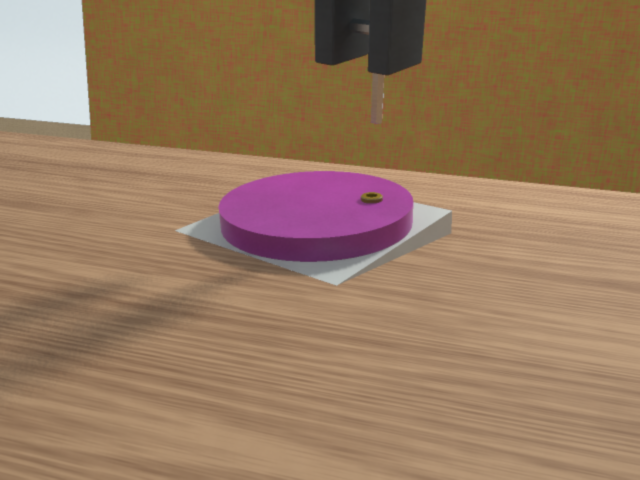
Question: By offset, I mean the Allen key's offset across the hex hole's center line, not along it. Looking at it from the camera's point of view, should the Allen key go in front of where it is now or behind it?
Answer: front
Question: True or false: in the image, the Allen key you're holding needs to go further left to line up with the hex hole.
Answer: True
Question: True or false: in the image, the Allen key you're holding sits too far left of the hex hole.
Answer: False
